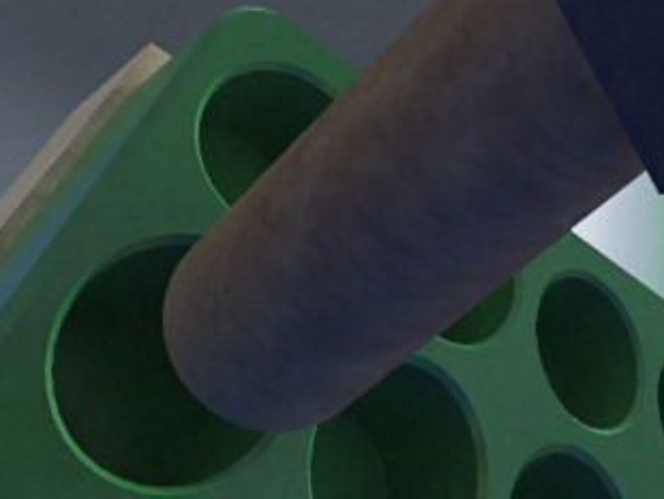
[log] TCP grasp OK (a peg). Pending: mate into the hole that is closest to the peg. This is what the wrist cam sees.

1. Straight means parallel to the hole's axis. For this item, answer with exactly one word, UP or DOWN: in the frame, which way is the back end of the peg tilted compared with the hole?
UP
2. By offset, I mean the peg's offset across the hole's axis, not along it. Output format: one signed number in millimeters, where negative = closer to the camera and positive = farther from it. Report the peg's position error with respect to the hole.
6.7
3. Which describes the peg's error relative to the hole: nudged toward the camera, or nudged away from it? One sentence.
It's nudged away from the camera.
